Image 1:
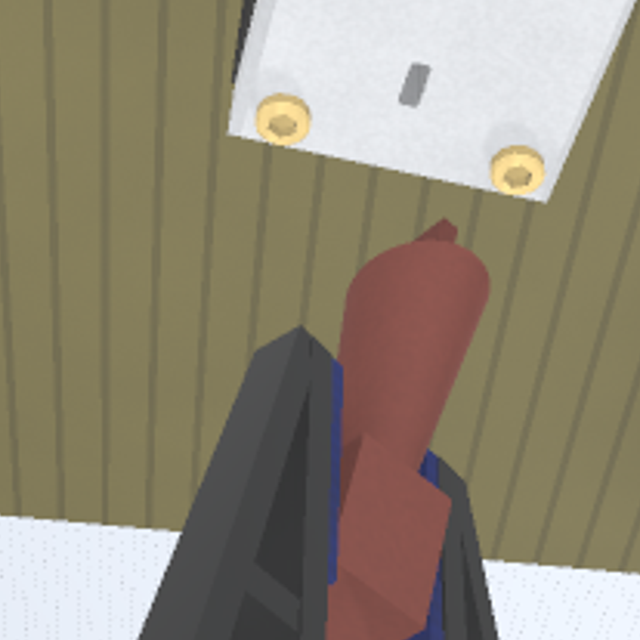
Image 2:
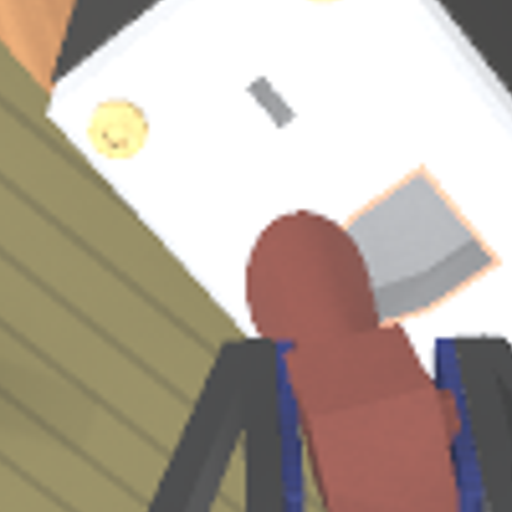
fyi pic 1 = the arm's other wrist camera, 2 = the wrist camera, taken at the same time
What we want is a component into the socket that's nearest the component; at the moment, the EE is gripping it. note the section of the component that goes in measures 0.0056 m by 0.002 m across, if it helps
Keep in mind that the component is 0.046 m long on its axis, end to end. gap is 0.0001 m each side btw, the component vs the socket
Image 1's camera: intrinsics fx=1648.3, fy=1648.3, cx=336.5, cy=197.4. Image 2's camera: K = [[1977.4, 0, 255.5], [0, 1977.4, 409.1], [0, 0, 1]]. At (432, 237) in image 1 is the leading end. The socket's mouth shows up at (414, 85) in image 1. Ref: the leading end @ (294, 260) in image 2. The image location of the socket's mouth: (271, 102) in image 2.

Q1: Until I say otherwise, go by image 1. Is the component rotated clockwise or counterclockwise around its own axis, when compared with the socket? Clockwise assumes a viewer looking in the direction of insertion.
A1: Clockwise
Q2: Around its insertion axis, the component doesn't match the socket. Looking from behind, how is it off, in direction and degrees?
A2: Clockwise by 26.3°
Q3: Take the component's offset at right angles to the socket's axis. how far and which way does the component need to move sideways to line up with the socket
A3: 1.9 mm left
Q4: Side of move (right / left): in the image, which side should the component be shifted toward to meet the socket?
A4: Left
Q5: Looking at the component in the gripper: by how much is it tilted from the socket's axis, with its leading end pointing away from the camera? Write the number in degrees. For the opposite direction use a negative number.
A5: 3.4
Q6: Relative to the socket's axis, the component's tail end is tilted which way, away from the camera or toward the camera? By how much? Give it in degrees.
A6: 3.4° toward
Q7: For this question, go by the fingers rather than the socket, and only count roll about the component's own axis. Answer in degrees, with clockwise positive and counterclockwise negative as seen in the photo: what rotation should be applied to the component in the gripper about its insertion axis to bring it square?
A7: +12.0°
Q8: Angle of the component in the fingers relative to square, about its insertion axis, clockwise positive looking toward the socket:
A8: -12.0°
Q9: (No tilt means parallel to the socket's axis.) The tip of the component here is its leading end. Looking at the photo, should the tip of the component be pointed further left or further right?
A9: It should be pointed further left.
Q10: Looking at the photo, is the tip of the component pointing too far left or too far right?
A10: It's pointing too far right.
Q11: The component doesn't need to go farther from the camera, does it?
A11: Yes, it does.
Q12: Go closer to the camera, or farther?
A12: Farther.
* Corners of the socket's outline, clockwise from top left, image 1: (411, 62), (431, 67), (417, 108), (397, 103)
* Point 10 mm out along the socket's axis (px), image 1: (414, 142)
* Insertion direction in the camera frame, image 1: [0.04, -0.66, 0.75]
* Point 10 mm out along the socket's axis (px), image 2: (270, 138)
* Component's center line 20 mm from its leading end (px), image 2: (329, 339)
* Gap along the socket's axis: 0.0298 m
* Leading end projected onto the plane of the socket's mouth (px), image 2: (294, 139)
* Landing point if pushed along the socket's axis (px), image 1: (432, 53)
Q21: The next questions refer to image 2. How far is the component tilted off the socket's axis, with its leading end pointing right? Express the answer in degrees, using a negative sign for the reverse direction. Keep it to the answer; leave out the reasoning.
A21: -8.4
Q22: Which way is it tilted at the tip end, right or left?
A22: left
